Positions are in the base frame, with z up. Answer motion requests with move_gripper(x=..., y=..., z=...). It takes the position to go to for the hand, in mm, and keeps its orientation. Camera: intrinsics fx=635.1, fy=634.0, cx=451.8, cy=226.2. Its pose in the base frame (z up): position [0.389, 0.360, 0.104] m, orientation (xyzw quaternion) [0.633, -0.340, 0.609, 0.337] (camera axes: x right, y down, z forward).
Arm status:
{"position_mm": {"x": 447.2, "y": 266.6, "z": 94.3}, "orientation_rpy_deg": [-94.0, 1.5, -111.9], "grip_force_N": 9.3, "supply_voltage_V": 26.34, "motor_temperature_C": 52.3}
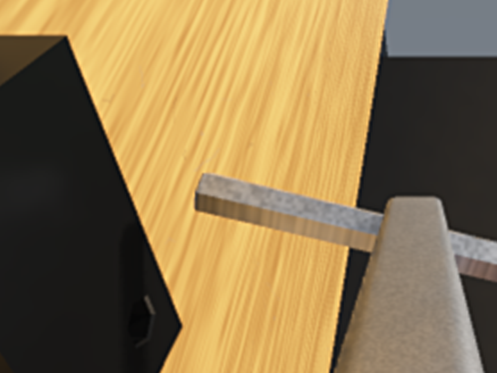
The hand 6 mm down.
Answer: move_gripper(x=447.2, y=266.6, z=88.3)
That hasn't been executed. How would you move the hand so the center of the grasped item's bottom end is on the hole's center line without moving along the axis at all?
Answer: move_gripper(x=430.0, y=252.6, z=94.3)
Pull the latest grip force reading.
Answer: 9.3 N
